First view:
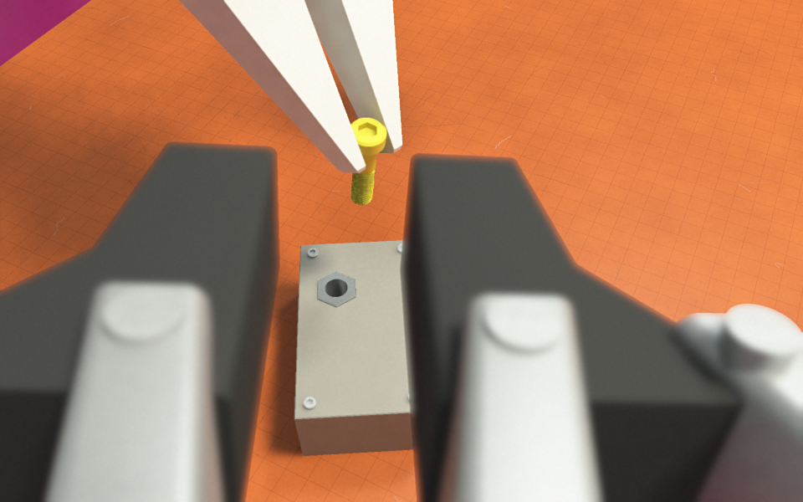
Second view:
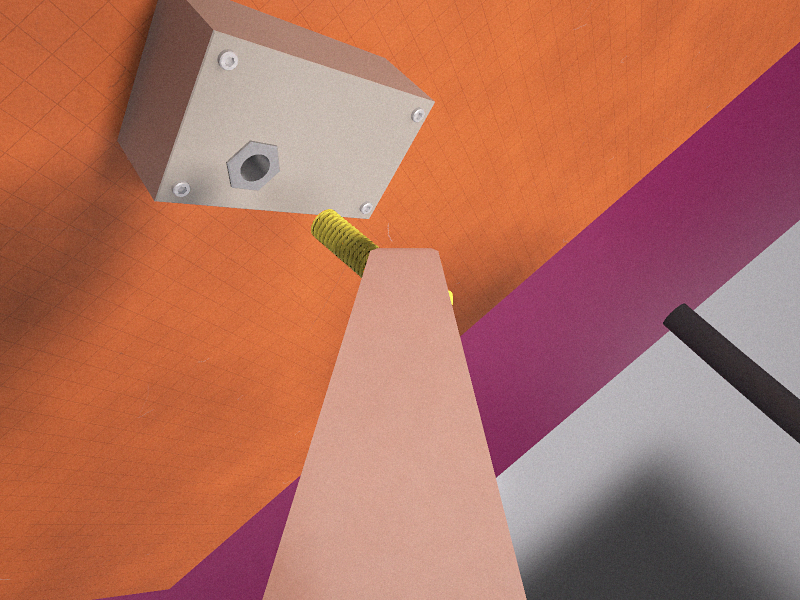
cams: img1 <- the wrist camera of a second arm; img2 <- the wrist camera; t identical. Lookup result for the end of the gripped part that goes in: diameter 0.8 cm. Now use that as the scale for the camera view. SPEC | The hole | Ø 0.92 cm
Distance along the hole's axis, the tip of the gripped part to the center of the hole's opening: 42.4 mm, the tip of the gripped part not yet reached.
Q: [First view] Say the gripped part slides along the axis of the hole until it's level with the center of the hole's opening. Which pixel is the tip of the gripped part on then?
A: (366, 269)

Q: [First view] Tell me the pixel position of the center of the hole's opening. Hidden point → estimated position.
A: (336, 288)

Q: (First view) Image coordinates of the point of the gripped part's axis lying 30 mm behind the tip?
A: (366, 143)

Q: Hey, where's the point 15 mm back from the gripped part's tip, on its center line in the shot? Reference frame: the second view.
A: (365, 258)

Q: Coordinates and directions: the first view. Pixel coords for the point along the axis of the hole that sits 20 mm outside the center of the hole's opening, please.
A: (332, 256)

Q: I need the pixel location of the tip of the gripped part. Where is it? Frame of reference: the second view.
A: (323, 222)

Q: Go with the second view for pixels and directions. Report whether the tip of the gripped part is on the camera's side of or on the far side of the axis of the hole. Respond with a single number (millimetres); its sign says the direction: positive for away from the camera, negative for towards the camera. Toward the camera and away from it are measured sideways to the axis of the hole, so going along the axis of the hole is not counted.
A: -14.3

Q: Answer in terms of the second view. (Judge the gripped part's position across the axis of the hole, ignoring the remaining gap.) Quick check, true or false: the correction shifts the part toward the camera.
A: False

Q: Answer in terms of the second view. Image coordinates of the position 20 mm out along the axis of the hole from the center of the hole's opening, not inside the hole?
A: (288, 210)

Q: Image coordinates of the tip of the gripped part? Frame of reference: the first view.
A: (361, 197)

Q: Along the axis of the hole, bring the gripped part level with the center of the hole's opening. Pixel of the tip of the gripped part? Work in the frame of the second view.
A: (243, 125)

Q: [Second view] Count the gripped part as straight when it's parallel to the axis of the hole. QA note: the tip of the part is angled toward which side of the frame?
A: Left

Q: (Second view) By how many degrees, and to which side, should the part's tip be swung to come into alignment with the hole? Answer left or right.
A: 9 degrees, right

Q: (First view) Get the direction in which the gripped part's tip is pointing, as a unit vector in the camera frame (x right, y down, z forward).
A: [-0.10, 0.54, 0.84]

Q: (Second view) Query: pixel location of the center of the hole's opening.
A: (255, 168)

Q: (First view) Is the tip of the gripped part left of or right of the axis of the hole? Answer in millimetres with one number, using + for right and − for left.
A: 12.7
